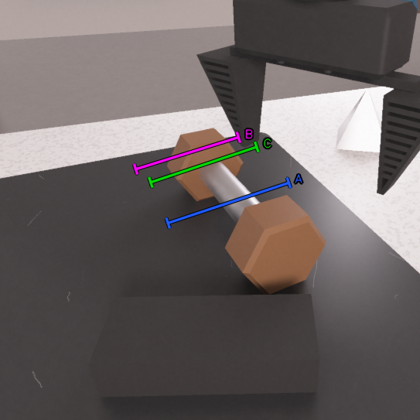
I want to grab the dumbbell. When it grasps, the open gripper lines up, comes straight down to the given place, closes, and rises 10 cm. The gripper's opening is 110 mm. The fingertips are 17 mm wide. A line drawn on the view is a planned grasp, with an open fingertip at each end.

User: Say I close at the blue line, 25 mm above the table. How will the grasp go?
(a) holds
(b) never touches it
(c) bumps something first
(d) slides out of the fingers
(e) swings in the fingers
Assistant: a
